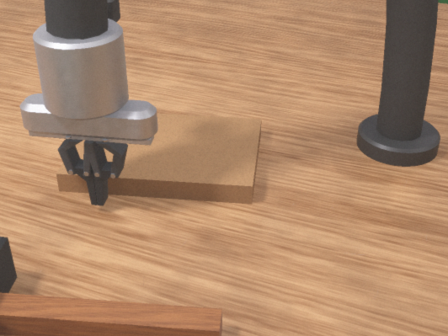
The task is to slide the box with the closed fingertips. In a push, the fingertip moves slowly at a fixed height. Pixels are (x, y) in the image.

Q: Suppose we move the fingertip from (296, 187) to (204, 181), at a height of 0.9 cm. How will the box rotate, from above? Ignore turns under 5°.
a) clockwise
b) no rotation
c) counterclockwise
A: a
